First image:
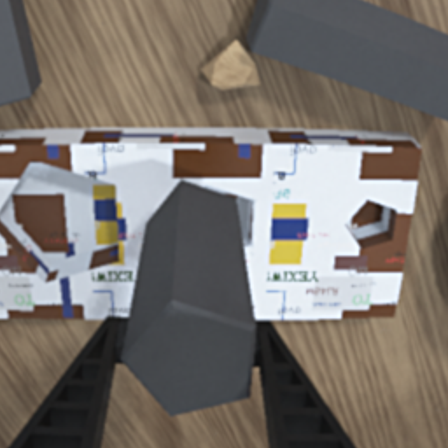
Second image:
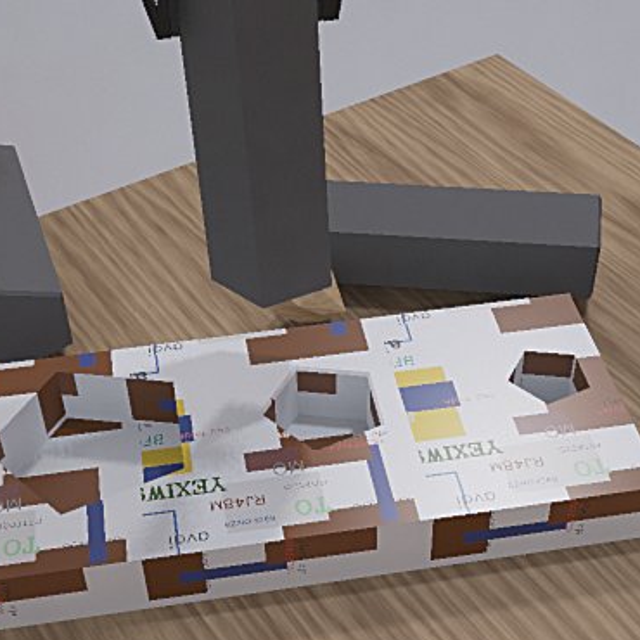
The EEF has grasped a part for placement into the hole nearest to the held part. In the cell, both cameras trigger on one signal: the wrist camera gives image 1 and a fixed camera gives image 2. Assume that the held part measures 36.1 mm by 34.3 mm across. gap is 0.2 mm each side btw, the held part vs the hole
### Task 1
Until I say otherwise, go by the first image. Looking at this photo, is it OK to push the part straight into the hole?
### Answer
No. Swing the part's tail end 5° away from the camera, pivoting on its tip. Shift the part 9.4 mm right and 19.5 mm away from the camera. Then push it straight in.
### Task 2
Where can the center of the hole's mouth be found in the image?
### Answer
(218, 224)
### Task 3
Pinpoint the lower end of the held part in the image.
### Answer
(195, 223)
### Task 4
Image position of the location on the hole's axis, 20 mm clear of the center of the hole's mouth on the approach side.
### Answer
(220, 245)
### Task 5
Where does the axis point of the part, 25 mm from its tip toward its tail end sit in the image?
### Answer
(195, 249)
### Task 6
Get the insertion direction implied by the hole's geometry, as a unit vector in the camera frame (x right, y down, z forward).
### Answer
[-0.02, -0.47, 0.88]
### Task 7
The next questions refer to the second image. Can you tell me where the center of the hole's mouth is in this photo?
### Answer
(324, 404)
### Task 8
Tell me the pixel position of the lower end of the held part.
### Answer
(275, 275)
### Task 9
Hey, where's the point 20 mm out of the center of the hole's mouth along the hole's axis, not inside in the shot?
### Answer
(323, 355)
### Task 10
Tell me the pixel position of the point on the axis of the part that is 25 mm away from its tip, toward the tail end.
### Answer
(268, 200)
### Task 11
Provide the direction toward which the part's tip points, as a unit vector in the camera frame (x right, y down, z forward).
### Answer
[0.06, 0.74, 0.67]
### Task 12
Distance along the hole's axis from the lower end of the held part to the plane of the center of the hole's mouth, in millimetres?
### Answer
37.3 mm
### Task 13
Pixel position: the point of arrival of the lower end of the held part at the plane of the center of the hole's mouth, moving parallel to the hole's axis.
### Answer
(280, 369)
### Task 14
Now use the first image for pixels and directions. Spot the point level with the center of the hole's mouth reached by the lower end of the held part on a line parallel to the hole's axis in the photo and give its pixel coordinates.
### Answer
(194, 185)
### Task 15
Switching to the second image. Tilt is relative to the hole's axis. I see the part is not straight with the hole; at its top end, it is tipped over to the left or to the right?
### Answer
It is tipped to the left.
